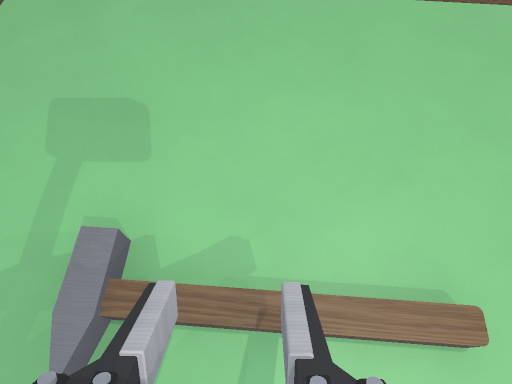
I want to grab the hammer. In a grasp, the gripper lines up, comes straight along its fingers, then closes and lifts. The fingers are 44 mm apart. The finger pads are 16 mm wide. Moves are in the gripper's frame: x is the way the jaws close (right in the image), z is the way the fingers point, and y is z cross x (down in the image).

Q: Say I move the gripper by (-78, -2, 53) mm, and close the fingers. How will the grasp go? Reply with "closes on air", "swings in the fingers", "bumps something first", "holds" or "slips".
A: holds
